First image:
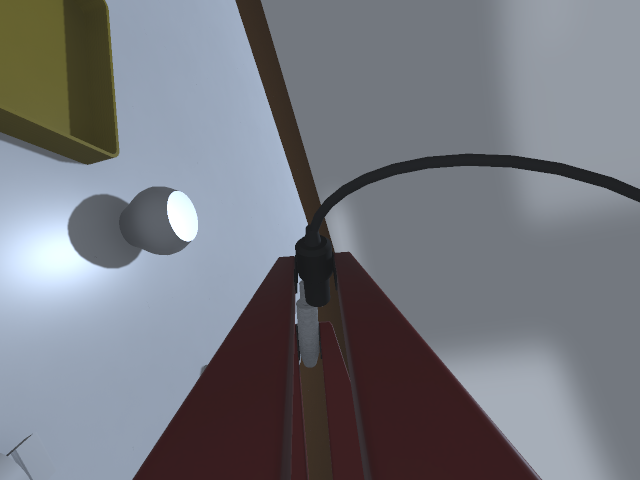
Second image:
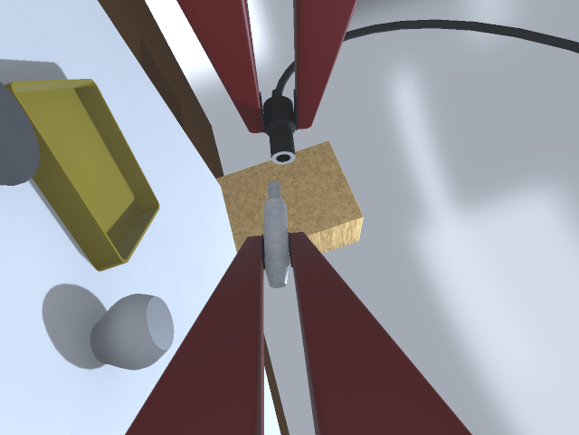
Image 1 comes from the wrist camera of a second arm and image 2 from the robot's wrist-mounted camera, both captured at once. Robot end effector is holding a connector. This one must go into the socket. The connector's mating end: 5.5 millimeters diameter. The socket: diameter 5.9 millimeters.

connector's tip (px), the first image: [305, 281]
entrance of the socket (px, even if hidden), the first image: [317, 297]
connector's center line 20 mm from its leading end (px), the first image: [307, 319]
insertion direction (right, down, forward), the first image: [-0.06, -0.81, -0.58]
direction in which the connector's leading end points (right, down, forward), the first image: [-0.03, -0.91, -0.42]
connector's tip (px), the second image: [274, 183]
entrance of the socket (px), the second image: [283, 158]
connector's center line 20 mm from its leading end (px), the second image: [275, 223]
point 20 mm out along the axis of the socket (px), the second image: [288, 204]
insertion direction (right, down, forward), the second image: [-0.10, -0.93, 0.35]
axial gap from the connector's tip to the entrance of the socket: 4 mm
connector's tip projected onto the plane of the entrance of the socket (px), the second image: [273, 175]
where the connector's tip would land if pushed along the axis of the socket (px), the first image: [304, 274]
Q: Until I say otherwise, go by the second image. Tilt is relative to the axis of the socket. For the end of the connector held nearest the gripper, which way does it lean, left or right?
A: left
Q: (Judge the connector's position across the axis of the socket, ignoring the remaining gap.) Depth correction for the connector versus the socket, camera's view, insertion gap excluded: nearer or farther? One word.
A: nearer
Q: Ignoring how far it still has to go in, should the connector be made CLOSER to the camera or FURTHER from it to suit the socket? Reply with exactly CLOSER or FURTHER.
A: CLOSER
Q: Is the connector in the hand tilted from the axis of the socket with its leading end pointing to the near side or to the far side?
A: far side
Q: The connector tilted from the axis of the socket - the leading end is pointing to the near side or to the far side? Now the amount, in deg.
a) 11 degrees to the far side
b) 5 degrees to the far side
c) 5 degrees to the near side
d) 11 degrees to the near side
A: a
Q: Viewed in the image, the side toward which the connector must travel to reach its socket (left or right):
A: Right
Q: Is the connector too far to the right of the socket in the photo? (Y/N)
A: N
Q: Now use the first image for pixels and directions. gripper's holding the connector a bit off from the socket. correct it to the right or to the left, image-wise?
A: to the right
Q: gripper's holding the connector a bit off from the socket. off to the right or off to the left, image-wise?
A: to the left
